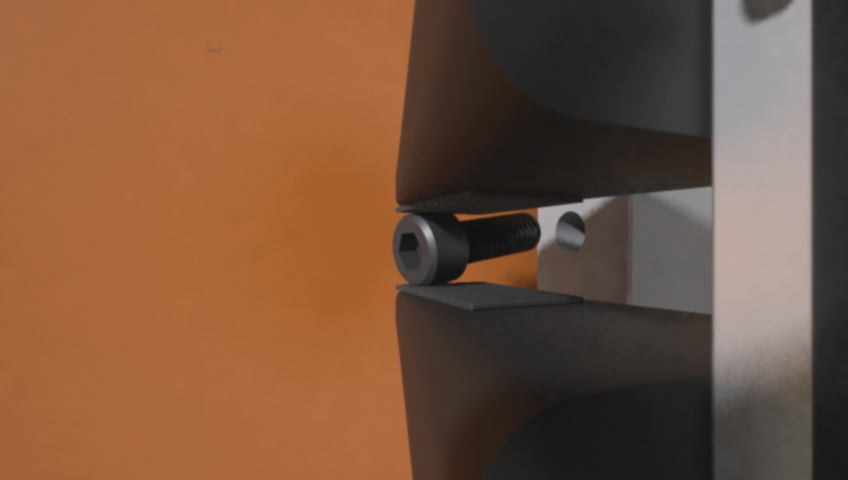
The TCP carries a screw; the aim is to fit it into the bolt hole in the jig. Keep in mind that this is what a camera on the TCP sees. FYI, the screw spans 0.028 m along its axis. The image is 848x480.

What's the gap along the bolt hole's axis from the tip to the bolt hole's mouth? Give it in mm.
11.1 mm
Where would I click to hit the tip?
(526, 231)
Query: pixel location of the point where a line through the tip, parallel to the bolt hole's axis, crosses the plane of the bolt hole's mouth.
(569, 232)
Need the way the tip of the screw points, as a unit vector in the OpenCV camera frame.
[0.80, -0.14, 0.58]
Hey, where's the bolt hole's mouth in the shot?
(569, 232)
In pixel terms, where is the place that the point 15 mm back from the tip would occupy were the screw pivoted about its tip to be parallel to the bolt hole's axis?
(460, 230)
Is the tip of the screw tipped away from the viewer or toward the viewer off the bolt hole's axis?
away
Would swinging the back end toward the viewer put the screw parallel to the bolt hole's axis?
no
